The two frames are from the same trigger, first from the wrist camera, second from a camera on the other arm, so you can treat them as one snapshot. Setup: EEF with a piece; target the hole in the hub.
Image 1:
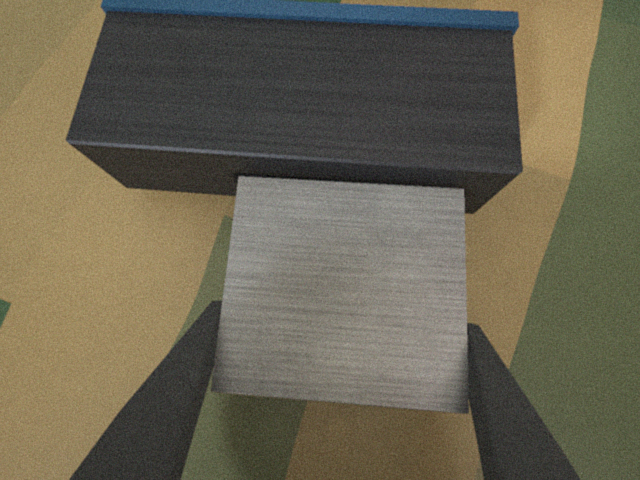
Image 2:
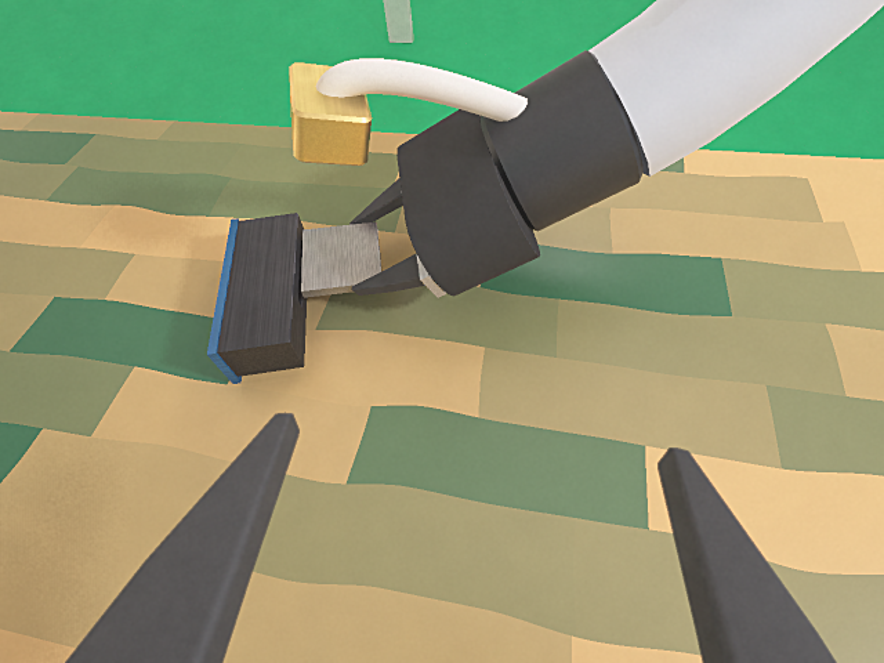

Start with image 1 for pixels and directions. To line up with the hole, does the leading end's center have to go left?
yes
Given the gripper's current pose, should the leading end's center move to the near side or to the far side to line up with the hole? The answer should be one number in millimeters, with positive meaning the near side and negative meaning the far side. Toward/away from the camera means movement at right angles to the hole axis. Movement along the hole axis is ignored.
-4.9
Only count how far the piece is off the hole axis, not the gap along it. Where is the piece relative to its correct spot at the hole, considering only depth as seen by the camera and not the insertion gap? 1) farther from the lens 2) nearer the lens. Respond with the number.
2
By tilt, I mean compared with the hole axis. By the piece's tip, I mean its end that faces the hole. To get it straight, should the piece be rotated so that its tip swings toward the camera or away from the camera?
Away from the camera
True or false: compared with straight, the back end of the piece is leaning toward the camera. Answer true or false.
false
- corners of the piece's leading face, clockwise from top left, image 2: (302, 229), (304, 236), (303, 297), (300, 291)
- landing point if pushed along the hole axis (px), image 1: (349, 179)
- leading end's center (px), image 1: (348, 186)
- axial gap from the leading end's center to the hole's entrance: 2.0 mm
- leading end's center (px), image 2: (302, 262)
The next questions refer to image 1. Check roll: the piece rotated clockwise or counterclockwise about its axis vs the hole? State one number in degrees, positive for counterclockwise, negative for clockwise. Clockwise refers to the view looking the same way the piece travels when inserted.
0
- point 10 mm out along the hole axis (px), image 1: (336, 223)
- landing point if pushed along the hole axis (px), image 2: (299, 262)
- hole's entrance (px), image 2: (302, 270)
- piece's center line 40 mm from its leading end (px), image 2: (367, 255)
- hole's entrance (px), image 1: (339, 186)
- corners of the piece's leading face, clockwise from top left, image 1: (238, 175), (464, 188), (455, 197), (244, 185)
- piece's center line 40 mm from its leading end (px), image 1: (339, 360)
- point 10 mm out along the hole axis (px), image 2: (317, 268)
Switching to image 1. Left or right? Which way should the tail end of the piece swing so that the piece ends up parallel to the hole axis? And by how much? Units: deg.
left, 1 degree
